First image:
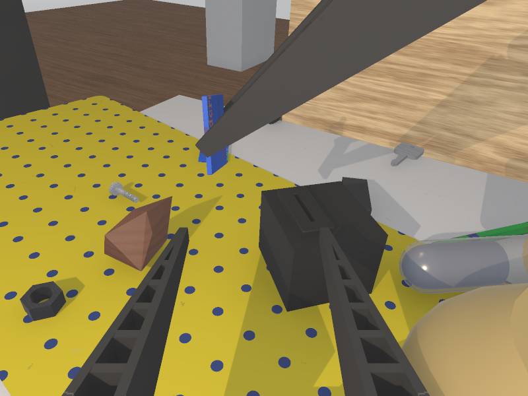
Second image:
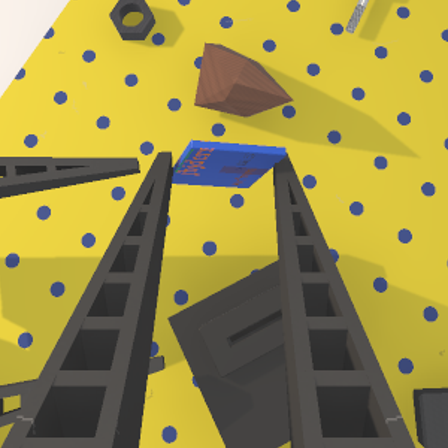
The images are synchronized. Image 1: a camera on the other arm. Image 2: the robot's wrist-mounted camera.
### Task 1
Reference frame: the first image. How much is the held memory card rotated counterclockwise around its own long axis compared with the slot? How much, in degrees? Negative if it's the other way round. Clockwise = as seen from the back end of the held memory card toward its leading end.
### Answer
-27
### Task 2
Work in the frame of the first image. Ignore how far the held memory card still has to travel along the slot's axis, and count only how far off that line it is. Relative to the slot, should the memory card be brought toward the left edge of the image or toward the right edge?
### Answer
It should be brought toward the right edge.
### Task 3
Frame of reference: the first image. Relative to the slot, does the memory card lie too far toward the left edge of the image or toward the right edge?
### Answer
It lies too far toward the left edge.
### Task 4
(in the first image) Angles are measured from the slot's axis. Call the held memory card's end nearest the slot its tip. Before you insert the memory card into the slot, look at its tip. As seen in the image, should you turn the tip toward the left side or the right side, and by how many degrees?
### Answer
The left side, 5 degrees
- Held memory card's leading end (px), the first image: (217, 169)
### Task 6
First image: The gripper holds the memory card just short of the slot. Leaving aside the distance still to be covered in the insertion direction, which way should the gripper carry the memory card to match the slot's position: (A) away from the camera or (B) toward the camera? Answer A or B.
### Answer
A
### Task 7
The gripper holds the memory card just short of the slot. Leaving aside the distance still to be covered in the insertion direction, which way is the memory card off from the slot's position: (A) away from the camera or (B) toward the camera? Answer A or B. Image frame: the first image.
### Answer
B
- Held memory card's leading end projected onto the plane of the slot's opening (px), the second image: (211, 194)
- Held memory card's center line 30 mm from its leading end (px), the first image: (213, 99)
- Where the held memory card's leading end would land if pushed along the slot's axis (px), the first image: (218, 214)
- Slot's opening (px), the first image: (304, 206)
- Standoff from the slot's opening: 25.4 mm
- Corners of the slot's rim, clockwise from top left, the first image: (293, 194), (297, 193), (315, 220), (311, 221)
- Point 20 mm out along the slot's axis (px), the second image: (267, 328)
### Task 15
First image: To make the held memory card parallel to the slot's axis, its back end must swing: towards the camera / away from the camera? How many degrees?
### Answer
Towards, 17°
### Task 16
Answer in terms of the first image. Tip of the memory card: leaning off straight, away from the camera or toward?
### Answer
Toward
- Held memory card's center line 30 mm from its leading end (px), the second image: (237, 150)
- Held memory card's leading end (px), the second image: (208, 182)
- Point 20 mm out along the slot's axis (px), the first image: (308, 172)
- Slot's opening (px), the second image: (264, 323)
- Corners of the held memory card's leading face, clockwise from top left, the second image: (166, 176), (247, 181), (248, 188), (166, 183)
